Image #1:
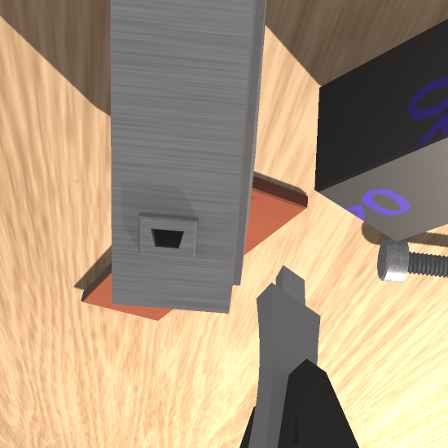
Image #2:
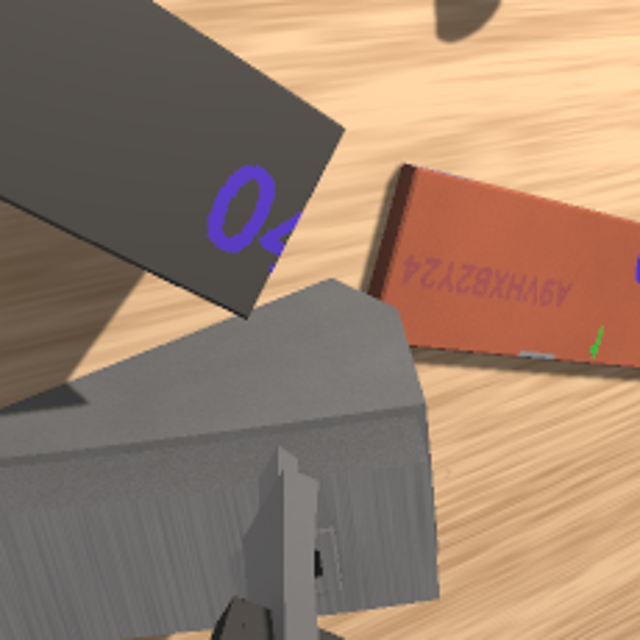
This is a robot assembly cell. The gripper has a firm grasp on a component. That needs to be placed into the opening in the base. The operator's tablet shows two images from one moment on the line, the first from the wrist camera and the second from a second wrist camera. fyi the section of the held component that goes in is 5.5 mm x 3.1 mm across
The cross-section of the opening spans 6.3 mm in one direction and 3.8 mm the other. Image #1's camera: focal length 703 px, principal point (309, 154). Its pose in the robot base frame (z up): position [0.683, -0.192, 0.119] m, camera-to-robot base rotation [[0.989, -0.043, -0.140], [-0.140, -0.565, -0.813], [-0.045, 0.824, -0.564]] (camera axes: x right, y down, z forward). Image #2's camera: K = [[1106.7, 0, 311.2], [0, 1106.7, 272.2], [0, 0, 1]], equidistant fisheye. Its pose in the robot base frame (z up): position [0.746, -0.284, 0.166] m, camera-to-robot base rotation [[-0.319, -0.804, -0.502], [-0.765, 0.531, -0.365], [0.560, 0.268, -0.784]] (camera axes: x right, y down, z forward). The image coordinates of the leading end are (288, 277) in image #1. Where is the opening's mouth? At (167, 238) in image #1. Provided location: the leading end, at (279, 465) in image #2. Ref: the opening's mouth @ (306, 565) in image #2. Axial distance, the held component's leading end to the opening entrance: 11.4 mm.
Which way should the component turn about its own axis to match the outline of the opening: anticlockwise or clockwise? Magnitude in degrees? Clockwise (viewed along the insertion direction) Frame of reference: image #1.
33.6 degrees anticlockwise

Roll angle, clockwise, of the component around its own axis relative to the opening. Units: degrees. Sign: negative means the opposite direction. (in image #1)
33.6

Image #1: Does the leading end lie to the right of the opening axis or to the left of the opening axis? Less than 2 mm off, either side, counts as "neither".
right

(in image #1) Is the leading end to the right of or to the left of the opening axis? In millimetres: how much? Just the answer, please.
26 mm right

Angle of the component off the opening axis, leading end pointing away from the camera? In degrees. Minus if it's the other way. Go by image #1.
1.9

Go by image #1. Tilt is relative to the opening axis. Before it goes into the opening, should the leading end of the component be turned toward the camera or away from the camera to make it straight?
toward
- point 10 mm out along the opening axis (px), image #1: (158, 265)
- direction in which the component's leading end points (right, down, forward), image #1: [-0.03, -0.39, 0.92]
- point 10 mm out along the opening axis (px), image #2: (310, 608)
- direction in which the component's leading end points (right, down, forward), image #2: [-0.03, -0.39, 0.92]
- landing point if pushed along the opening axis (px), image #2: (276, 419)
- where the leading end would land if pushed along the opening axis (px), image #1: (289, 246)

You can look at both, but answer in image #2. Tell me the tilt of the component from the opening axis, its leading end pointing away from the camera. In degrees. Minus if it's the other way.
0.3

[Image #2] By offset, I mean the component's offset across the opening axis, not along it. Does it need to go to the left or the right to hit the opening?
right

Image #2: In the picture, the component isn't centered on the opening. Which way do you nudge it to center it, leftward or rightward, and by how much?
Rightward, 3 mm
